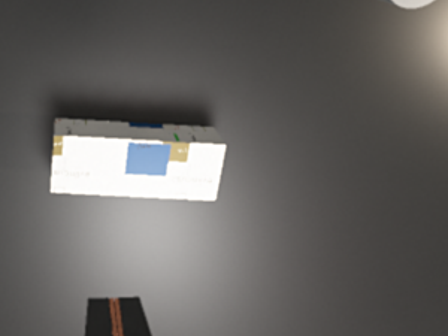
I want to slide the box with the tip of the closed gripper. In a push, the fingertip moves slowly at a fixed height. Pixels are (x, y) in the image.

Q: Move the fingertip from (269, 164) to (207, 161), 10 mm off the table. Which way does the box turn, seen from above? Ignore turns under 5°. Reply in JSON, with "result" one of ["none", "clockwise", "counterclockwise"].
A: {"result": "none"}
